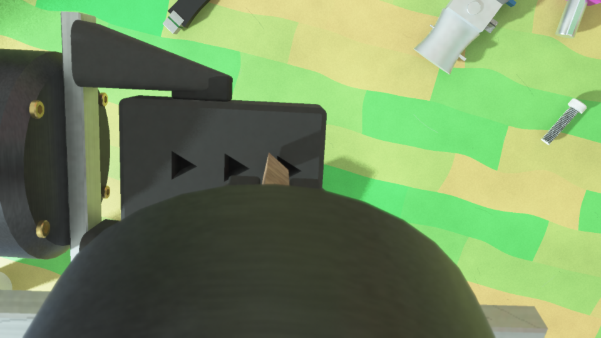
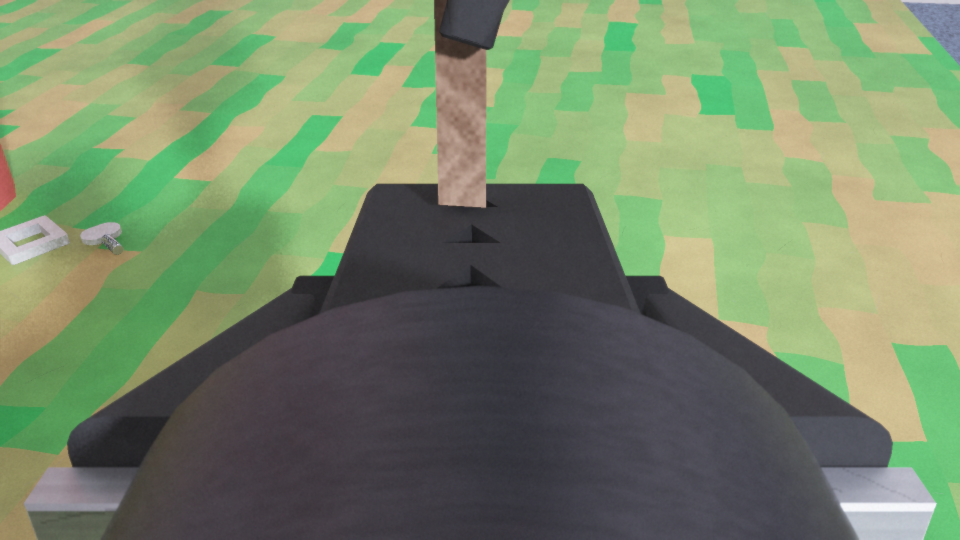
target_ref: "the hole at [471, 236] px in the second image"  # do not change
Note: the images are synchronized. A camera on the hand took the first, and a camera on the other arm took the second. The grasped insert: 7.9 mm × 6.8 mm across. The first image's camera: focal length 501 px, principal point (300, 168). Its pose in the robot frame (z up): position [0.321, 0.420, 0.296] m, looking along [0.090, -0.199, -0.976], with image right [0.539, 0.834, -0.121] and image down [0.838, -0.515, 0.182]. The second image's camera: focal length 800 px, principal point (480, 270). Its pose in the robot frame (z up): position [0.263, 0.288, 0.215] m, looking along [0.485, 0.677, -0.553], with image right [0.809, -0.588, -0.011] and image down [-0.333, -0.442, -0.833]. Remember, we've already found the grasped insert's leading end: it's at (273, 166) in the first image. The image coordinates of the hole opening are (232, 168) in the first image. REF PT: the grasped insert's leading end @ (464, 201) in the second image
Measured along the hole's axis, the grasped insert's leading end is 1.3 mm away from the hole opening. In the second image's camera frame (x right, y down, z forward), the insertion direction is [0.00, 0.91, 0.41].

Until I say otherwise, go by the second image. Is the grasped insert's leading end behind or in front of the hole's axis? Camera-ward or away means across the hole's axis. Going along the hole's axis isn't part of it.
behind
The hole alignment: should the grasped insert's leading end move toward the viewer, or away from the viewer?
toward
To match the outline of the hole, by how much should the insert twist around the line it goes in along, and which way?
Anticlockwise, 10°.
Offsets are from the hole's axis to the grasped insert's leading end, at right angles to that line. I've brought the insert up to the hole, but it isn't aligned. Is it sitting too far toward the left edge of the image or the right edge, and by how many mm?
The left edge, 1.0 mm
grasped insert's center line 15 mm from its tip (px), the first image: (272, 177)
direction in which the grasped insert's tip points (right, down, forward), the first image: [-0.04, -0.20, 0.98]
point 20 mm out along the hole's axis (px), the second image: (470, 105)
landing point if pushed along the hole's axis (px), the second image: (464, 209)
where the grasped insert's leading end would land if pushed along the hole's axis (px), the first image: (273, 165)
